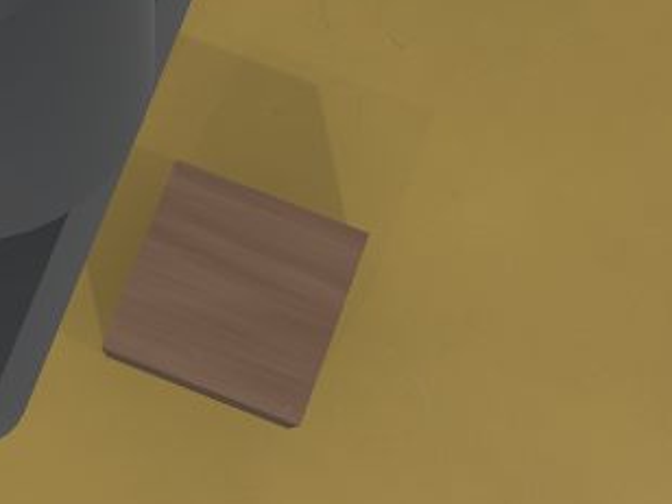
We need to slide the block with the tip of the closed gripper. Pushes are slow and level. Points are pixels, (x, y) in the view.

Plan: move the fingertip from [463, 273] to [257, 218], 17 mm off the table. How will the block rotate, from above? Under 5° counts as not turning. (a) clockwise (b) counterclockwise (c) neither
b
